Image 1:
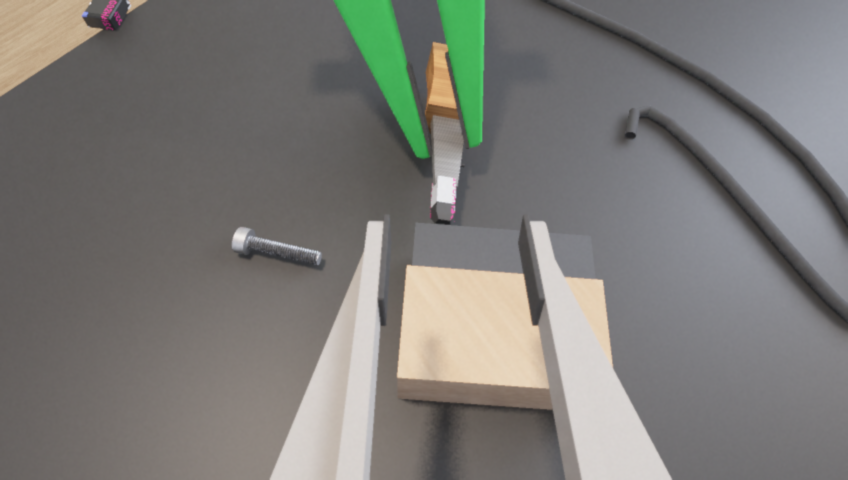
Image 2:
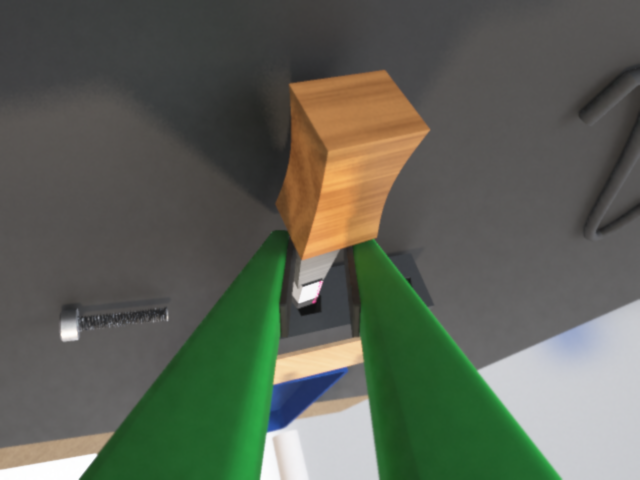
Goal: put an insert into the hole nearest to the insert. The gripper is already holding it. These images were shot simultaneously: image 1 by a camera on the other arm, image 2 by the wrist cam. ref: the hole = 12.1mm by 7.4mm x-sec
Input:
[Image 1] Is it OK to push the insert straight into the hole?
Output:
Not yet. Roll the insert 8° clockwise, as seen from its tail end. Move the insert 4 mm to the right and 1 mm further from the camera. Then push it straight in.
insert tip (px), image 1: [443, 222]
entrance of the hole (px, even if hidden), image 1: [452, 239]
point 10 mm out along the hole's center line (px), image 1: [453, 219]
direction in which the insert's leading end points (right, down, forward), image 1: [-0.06, 0.87, -0.49]
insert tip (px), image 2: [302, 301]
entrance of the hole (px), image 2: [309, 305]
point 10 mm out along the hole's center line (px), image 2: [312, 294]
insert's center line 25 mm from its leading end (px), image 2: [311, 271]
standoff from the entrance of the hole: 8 mm
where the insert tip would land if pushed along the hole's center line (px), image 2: [299, 309]
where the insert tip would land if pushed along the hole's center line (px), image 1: [442, 237]
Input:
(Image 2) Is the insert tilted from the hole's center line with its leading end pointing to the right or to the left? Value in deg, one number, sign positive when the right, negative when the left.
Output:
0
